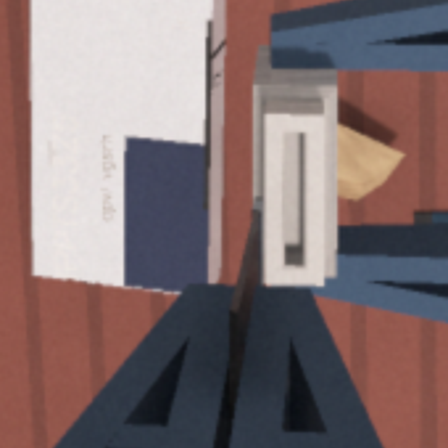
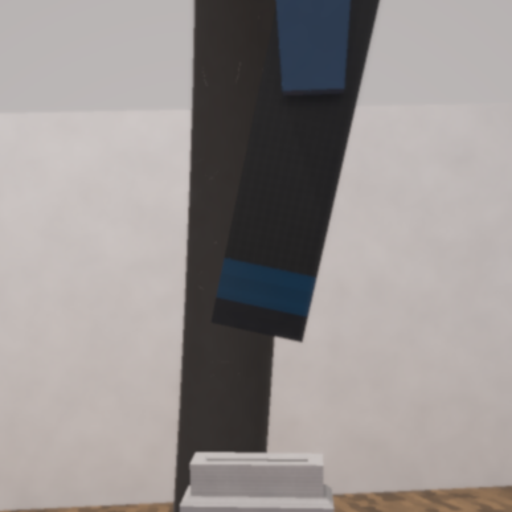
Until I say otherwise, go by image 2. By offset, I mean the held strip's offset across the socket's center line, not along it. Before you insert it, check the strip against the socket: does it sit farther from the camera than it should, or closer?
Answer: Farther
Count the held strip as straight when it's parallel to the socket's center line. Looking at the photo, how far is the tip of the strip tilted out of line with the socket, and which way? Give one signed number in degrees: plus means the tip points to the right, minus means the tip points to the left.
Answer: -12.8°
